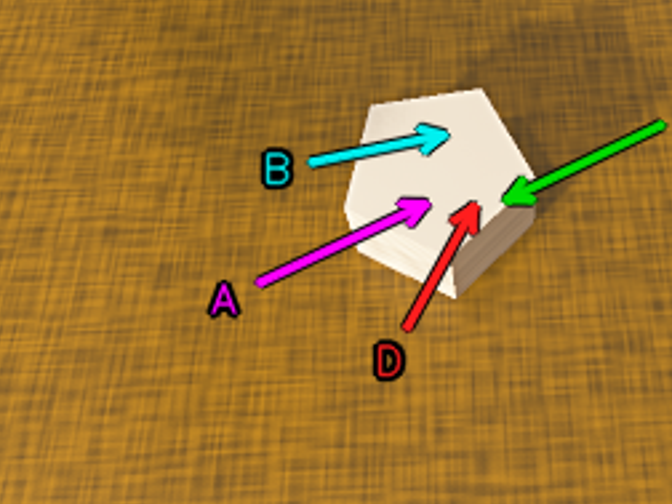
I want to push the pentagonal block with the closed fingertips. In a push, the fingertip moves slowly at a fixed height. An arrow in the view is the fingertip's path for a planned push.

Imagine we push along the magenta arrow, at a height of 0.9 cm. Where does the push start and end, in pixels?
From [260, 282] to [425, 204]

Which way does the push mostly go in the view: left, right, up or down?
right

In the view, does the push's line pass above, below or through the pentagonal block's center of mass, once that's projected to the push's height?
Through it

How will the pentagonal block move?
It slides along with almost no turn.
